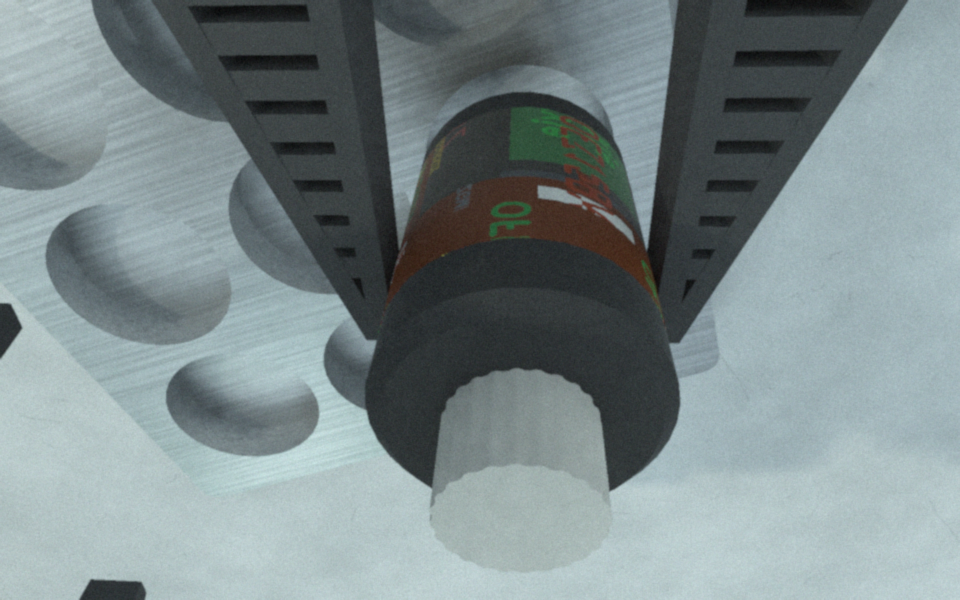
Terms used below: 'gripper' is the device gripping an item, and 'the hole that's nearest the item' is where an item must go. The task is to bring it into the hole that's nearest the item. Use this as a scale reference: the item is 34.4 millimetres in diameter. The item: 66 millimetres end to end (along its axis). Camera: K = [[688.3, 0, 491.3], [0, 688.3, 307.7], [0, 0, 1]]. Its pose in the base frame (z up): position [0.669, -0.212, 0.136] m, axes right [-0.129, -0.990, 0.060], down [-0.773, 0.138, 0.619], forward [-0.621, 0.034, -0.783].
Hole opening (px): [520, 159]
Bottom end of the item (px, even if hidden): [522, 186]
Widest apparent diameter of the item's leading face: 180 px
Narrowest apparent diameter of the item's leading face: 160 px
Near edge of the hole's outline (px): [502, 67]
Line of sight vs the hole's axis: 27°
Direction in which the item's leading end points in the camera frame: [0.04, -0.62, 0.78]
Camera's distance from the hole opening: 13.8 cm
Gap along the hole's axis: 19.8 mm
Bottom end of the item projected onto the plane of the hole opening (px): [512, 137]
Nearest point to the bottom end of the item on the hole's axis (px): [531, 211]
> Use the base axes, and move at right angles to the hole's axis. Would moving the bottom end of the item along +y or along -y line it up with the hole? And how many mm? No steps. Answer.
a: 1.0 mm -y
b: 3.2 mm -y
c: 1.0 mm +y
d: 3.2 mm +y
a
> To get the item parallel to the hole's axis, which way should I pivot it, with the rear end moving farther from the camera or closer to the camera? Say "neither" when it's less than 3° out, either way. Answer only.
neither
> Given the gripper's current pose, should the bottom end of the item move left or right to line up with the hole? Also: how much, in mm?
0.6 mm right
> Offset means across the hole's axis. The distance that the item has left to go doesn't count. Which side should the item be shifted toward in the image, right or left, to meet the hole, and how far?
Right, 0.6 mm
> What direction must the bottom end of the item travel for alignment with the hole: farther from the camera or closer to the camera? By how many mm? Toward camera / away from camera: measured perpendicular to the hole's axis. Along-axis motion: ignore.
5.0 mm farther
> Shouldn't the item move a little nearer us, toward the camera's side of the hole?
No
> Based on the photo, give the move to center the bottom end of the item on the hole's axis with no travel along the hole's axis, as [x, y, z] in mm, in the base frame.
[-5.0, -1.0, 0.0]
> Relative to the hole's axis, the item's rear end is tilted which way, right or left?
Left
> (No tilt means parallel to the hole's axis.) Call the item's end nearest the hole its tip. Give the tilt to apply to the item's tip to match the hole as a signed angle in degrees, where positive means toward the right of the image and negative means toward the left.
-6°
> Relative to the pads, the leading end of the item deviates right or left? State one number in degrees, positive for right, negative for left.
0
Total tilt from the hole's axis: 6°
